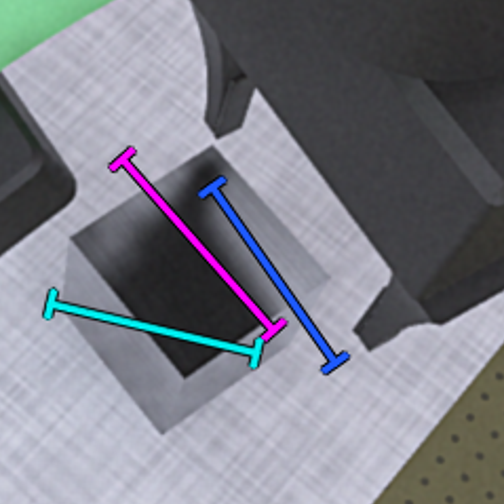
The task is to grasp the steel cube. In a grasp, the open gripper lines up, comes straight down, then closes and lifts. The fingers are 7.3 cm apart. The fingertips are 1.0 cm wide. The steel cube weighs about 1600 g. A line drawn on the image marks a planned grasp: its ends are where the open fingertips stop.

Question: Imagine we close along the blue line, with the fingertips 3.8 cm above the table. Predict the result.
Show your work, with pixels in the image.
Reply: Open fingertips: (212, 187) and (335, 362)
Way in: a finger hits the steel cube at (207, 159).
Answer: A finger hits the steel cube on the way in.
